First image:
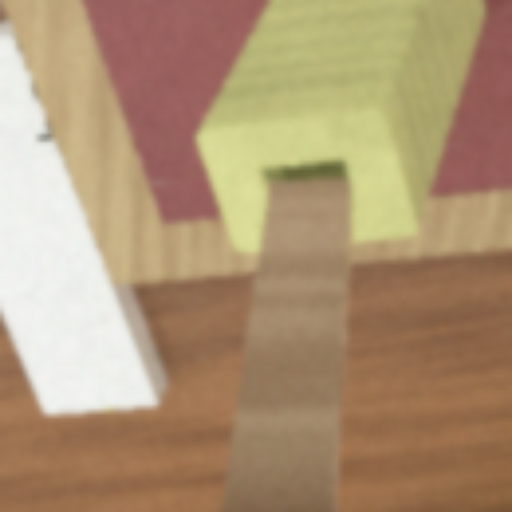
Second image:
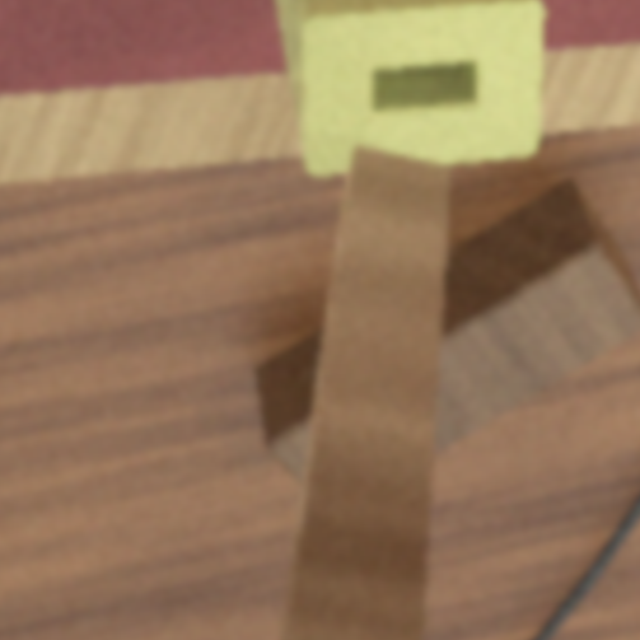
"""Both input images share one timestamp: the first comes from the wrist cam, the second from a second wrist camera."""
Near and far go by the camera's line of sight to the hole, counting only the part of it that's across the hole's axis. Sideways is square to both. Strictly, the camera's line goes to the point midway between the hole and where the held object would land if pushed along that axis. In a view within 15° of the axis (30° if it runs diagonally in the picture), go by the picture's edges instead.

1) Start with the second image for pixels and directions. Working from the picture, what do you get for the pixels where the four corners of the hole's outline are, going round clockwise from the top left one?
(371, 71), (477, 62), (476, 105), (371, 114)
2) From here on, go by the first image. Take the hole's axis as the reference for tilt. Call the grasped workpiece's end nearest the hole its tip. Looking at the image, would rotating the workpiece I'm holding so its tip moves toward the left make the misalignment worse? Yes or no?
Yes
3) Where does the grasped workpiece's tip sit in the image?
(311, 194)
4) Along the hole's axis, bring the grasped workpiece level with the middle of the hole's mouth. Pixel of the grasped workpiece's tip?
(328, 153)
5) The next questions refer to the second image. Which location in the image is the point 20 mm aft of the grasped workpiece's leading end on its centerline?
(380, 348)
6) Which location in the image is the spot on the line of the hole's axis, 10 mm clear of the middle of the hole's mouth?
(446, 161)
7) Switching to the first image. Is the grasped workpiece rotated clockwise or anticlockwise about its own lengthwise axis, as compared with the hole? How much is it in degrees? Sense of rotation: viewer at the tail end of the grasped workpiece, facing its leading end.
13.4° clockwise
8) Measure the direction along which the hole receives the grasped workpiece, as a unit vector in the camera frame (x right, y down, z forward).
[0.16, -0.42, 0.89]
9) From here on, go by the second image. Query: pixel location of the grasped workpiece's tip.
(398, 170)
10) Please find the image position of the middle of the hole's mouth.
(424, 88)
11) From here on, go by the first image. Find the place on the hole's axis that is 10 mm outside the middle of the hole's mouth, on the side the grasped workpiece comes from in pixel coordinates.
(278, 251)
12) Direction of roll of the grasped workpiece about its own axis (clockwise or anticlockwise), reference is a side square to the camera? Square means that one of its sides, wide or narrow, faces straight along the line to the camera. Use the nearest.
Anticlockwise
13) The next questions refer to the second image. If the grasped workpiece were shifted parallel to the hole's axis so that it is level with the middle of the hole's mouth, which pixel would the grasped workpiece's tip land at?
(386, 124)
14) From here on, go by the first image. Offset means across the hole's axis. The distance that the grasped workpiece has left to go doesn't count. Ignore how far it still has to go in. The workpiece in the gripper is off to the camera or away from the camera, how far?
To the camera, 4.0 mm.
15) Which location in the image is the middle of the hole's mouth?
(307, 183)
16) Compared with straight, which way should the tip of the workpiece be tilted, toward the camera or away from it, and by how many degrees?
Toward the camera, 6.7°
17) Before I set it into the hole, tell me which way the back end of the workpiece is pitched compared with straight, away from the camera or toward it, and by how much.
Toward the camera by 6.7°
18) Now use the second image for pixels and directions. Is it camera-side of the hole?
No.
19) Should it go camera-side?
Yes.
